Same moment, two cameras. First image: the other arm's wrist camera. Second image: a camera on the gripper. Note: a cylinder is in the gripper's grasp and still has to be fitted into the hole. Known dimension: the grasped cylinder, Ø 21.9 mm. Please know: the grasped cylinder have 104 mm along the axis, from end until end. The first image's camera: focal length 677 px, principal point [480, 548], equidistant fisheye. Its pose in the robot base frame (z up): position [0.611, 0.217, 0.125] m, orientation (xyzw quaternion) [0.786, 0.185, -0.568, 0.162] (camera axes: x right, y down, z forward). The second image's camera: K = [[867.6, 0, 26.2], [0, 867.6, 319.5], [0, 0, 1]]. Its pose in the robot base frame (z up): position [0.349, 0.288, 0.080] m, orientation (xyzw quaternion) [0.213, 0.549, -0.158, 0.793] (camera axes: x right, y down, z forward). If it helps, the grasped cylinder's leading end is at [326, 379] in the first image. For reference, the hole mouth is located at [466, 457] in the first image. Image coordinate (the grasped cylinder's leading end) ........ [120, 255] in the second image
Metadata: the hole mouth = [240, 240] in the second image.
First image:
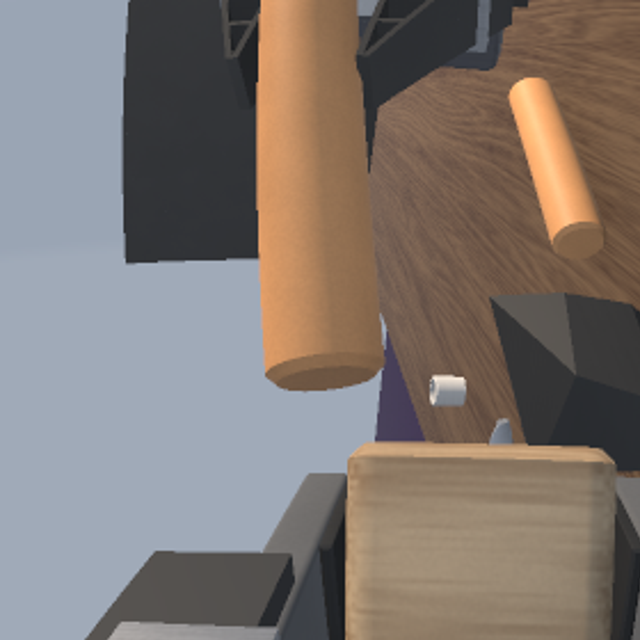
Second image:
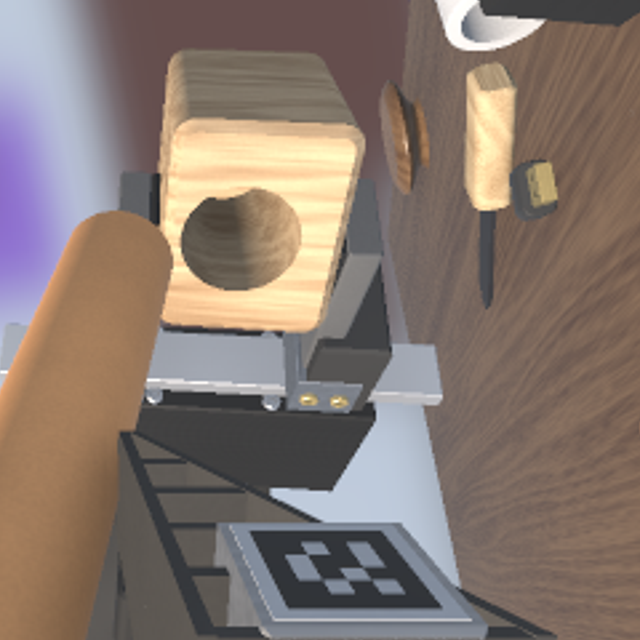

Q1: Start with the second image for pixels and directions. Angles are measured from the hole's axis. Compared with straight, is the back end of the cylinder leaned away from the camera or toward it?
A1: Toward the camera

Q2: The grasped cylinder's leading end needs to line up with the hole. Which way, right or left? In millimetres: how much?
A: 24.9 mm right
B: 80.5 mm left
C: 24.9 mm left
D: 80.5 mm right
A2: A

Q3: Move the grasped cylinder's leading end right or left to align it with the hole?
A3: Right
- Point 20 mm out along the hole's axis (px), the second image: [249, 289]

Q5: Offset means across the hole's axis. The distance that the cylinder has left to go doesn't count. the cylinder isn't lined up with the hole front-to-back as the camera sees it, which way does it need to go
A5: back, away from the camera
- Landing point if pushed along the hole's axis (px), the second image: [122, 223]

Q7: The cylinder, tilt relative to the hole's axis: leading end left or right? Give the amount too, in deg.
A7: Right, 8 degrees

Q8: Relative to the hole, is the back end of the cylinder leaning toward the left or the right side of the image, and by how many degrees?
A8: Toward the left side, 8 degrees
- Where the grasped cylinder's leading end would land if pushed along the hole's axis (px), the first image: [322, 457]
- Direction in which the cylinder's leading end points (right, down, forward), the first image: [0.11, 0.99, 0.04]
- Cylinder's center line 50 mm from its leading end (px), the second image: [68, 407]
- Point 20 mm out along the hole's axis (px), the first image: [469, 344]

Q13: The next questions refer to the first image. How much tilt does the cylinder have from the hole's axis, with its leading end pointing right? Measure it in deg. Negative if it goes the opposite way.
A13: 8

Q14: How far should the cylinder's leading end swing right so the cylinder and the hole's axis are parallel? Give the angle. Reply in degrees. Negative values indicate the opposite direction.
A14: -8

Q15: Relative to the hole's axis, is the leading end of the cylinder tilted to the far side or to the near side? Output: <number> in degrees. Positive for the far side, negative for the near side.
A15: -1

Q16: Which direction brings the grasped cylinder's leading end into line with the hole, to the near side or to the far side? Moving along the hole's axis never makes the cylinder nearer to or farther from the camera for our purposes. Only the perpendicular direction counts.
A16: Near side
